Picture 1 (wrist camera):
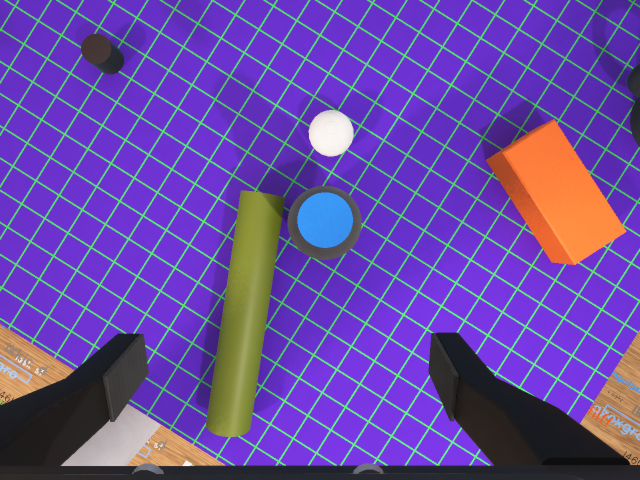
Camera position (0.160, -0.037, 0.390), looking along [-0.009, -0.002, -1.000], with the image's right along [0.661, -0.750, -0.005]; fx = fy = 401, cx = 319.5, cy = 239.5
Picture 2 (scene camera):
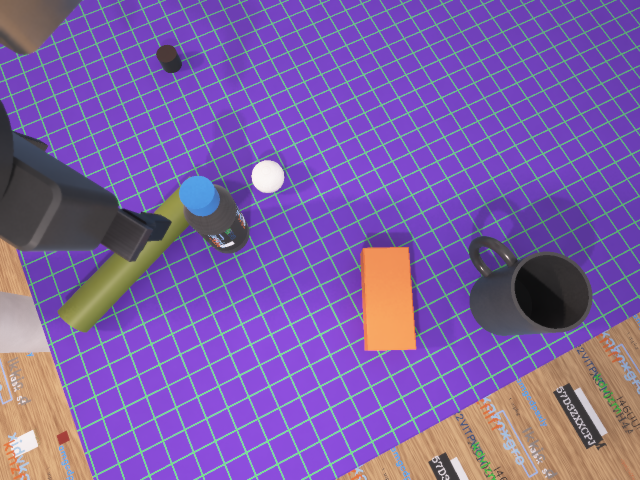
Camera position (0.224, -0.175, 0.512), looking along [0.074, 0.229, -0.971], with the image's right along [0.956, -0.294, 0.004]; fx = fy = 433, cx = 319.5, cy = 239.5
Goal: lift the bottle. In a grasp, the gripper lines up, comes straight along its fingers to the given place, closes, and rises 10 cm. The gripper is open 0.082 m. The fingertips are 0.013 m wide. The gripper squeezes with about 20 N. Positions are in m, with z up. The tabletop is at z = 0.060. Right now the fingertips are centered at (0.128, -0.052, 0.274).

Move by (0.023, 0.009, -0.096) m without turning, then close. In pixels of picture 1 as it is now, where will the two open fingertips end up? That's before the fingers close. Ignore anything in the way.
(242, 256) and (397, 255)

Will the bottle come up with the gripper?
No

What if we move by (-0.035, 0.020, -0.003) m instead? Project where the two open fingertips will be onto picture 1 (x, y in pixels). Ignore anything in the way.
(23, 394) and (298, 393)

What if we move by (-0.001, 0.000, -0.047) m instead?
(194, 322) and (396, 321)

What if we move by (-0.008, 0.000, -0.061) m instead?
(195, 327) and (380, 327)

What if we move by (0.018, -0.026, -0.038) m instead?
(272, 334) and (486, 333)

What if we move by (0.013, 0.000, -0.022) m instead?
(200, 305) and (438, 304)

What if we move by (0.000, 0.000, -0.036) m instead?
(188, 325) and (404, 325)

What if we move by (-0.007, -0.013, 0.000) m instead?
(165, 399) and (448, 399)

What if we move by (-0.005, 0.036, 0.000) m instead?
(44, 283) and (326, 282)
